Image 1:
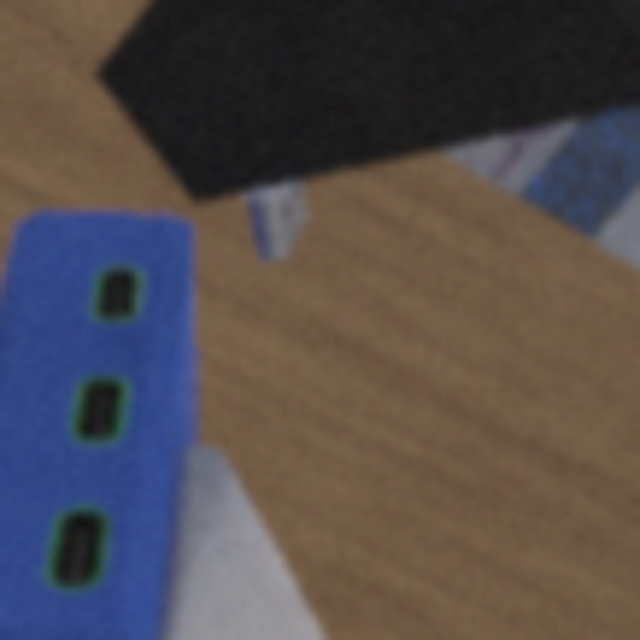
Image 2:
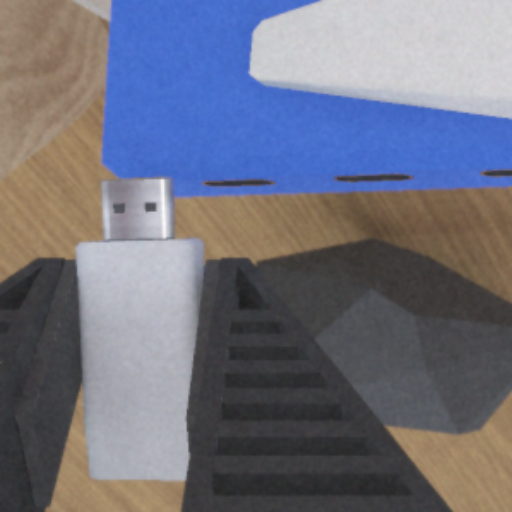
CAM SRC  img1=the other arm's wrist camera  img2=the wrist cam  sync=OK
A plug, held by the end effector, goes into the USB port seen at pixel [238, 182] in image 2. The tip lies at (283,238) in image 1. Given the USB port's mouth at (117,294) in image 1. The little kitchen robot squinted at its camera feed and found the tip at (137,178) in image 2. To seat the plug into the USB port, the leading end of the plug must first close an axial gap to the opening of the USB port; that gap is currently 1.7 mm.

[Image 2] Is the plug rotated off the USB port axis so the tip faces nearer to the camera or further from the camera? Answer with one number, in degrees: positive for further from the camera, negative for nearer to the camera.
-9

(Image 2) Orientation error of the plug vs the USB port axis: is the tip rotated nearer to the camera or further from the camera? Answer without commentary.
nearer

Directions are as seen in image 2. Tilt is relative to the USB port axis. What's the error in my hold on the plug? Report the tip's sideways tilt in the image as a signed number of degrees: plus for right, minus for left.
-5°

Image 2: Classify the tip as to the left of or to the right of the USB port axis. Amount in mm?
11.7 mm left

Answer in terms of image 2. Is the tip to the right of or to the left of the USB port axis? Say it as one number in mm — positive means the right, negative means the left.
-11.7

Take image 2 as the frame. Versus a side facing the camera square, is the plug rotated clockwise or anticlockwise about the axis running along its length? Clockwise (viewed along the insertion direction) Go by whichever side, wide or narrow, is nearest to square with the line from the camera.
anticlockwise

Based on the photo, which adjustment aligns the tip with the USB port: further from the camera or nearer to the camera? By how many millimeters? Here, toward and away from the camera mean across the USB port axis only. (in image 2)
8.0 mm further

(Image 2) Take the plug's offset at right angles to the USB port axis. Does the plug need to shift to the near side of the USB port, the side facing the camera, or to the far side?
far

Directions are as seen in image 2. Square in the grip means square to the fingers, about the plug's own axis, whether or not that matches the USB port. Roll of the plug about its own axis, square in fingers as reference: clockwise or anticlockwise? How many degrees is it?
9 degrees anticlockwise

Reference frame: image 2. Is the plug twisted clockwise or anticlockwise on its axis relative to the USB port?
clockwise

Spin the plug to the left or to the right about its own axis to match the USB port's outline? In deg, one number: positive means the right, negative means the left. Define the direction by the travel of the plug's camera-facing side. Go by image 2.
-13
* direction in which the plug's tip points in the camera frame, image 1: [0.18, 0.90, 0.39]
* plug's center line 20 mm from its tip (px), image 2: (144,354)
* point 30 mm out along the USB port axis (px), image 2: (225,431)
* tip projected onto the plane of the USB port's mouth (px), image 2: (138,162)
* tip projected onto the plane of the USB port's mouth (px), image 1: (283,258)
